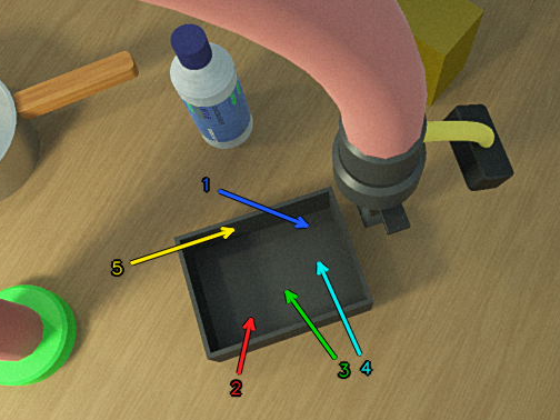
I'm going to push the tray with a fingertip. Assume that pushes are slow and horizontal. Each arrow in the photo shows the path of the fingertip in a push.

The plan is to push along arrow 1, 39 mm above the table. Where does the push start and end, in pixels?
From [220, 191] to [306, 225]

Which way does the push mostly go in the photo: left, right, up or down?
right

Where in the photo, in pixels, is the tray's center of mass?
[276, 276]

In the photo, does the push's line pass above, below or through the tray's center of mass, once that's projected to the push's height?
Above it

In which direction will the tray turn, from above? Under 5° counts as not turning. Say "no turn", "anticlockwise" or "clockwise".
clockwise
